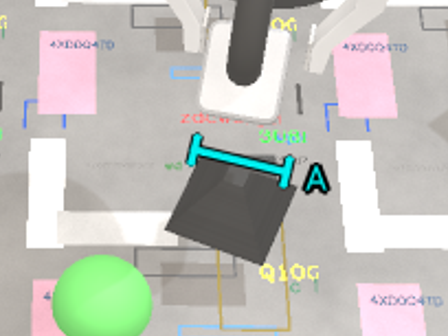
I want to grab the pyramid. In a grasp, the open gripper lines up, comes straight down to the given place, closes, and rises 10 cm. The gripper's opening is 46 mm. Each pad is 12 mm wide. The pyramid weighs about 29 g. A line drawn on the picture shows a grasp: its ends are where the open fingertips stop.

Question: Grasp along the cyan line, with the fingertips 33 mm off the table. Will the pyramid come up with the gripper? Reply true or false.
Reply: false
